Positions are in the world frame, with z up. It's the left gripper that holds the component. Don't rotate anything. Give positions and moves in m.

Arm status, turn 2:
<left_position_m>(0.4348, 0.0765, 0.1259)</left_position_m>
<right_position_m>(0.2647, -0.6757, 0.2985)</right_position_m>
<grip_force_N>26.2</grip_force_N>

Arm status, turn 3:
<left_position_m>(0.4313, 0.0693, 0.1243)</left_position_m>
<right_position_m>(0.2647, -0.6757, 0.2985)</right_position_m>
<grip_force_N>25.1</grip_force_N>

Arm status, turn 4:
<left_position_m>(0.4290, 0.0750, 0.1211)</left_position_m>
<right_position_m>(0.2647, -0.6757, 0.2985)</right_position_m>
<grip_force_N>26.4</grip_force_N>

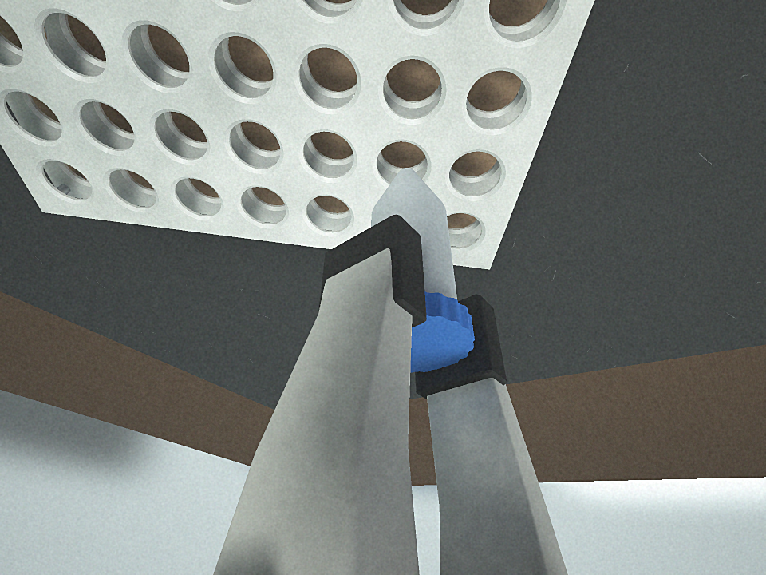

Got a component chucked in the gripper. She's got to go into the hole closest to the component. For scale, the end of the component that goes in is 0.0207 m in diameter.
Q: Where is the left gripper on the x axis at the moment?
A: 0.4290
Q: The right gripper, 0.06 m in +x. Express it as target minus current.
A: (0.0600, 0.0000, 0.0000)
